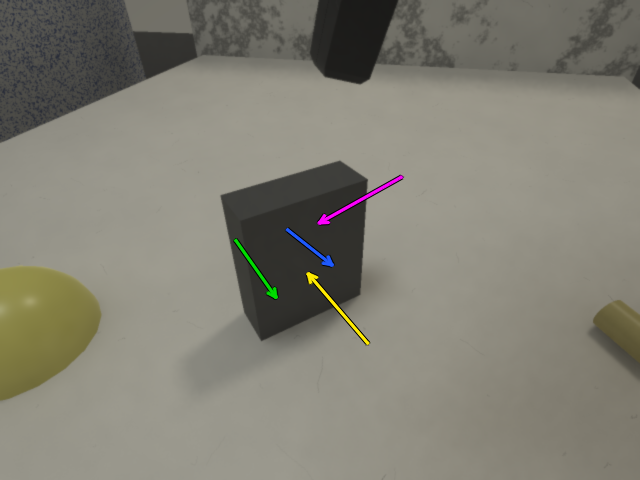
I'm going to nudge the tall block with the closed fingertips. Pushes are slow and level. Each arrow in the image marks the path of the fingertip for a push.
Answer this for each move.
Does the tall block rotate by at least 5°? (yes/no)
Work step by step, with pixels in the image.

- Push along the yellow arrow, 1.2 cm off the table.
Center of mass: [300, 252]
Path: [367, 343] to [308, 274]
Looking along the push, its line passes 0.8 cm right of the center of mass.
Pushing on the right turns it counterclockwise.
Answer: yes
